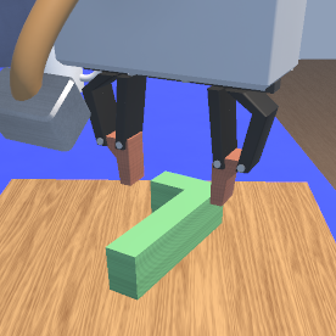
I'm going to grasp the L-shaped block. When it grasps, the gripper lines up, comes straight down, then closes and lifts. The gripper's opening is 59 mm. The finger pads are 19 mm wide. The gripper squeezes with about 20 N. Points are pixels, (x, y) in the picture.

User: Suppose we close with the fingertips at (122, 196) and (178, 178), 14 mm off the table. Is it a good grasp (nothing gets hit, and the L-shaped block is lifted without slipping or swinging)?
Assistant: No.
